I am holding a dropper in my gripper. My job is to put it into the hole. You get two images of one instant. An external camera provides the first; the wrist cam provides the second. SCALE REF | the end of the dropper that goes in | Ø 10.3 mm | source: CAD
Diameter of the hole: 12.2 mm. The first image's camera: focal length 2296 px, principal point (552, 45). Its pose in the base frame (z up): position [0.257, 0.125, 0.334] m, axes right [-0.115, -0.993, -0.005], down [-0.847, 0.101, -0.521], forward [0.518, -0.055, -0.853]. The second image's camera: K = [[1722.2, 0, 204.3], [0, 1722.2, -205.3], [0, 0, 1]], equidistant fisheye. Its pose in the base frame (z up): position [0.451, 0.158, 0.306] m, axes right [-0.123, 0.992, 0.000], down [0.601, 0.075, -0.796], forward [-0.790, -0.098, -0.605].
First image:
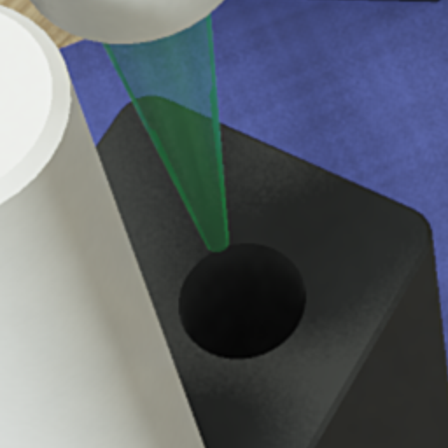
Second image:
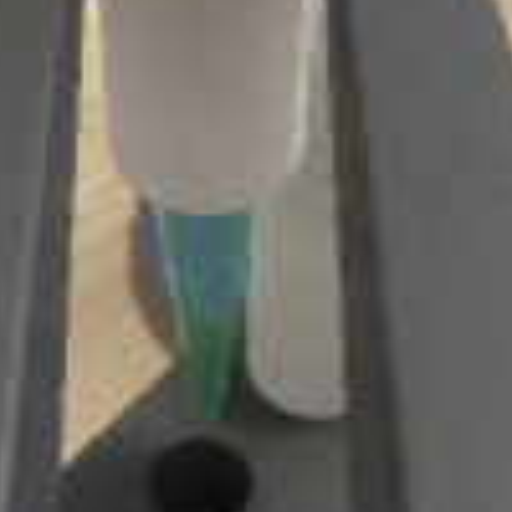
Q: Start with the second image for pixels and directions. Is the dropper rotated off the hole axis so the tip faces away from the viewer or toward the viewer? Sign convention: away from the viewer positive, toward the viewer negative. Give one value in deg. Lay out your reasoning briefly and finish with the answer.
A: Tip at (206, 424)
50 mm back along its center line: (205, 116)
If it were straight, that would be at (206, 112)
The difference has a component of 3.8 px toward the viewer
At about 8.74 px/mm, that's 3.8 / 8.74 = 0.4 mm
Its back end leans asin(0.4 / 50) = 0° that way
So: 0
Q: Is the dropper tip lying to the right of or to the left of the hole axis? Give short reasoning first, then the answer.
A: Tip at (206, 424), hole at (199, 483)
Gap along the axis ≈ 12.8 mm
Pushed straight in, it lands at (206, 483)
Its miss has a component of 6.5 px to the right
Scale that way ≈ 8.96 px/mm
Offset = 6.5 / 8.96 = 0.7 mm
So: right
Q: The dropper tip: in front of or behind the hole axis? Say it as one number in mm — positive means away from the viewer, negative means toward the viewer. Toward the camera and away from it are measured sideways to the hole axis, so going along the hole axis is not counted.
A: 0.0
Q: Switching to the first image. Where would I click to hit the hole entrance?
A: (242, 300)
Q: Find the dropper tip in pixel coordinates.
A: (217, 242)
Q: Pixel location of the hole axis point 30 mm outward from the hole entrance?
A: (199, 148)
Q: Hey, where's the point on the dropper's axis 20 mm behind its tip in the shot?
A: (185, 131)
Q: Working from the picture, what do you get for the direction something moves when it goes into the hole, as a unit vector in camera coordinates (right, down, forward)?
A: [0.01, 0.52, 0.85]
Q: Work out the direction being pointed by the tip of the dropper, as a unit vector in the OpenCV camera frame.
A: [0.01, 0.53, 0.85]
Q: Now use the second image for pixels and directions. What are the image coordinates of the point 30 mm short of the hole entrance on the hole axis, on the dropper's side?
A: (198, 334)
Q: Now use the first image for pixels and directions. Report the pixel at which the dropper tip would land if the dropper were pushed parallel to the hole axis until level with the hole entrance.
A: (234, 302)
